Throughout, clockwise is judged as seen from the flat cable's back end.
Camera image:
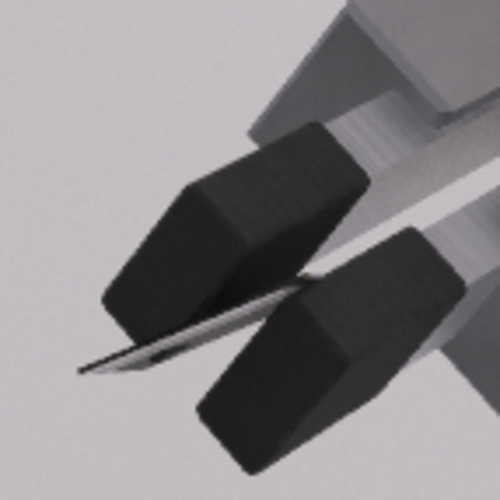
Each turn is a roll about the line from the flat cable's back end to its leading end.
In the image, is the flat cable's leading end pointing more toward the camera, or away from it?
toward

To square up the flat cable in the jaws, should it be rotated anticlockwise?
no

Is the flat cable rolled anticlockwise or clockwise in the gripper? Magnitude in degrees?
anticlockwise, 21°
